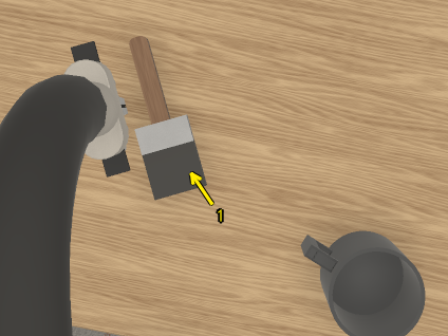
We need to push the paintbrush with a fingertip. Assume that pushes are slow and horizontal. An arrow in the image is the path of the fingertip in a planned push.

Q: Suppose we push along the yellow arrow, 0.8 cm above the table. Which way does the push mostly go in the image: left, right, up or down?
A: up

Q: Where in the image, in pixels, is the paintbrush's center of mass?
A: [163, 129]

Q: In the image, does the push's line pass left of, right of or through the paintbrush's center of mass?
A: Through it

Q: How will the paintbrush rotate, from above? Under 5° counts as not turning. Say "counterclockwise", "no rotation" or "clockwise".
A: no rotation
